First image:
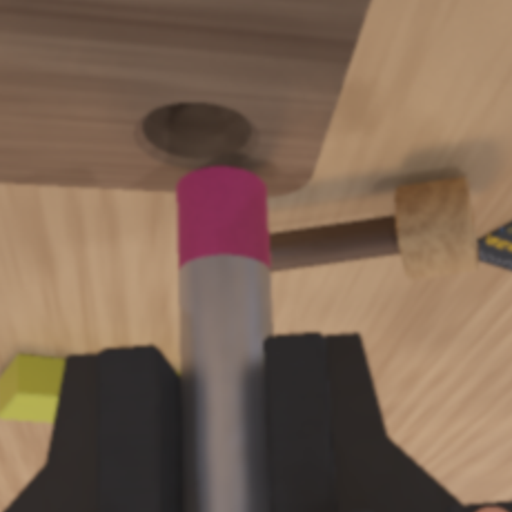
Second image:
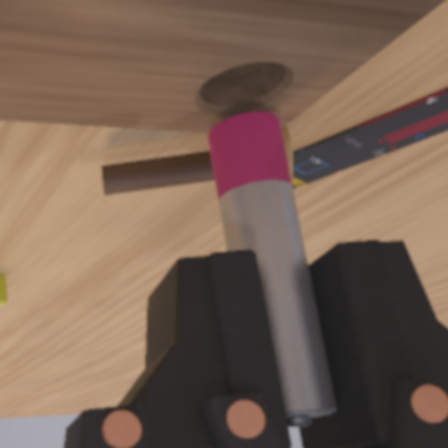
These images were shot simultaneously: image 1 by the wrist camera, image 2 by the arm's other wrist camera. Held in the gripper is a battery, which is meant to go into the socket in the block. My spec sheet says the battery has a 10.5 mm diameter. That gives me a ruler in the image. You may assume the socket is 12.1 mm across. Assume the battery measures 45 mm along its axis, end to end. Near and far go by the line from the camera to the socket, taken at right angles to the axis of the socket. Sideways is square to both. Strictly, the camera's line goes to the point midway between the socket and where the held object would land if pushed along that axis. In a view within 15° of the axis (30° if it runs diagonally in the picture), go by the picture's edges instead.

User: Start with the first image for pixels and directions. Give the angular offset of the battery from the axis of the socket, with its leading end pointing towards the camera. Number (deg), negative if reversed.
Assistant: 0

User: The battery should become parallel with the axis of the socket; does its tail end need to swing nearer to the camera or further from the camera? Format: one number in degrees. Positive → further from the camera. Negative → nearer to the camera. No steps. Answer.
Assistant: 0

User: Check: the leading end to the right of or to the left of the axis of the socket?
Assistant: Right

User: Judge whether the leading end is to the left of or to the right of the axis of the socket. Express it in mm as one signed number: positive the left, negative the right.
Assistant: -2.5

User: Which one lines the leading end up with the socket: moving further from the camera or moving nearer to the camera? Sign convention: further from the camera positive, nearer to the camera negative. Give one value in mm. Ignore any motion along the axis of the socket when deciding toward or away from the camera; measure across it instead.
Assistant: -5.7
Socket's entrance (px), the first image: (197, 137)
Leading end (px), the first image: (221, 186)
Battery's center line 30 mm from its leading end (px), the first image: (230, 433)
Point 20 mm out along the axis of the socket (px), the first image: (202, 303)
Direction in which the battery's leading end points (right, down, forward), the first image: [-0.08, -0.97, 0.25]
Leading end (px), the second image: (242, 127)
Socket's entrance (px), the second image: (243, 89)
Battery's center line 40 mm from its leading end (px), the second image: (290, 387)
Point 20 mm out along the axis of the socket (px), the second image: (267, 217)
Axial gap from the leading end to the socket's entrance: 2.9 mm
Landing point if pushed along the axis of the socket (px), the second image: (239, 110)
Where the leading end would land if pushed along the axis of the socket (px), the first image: (220, 164)
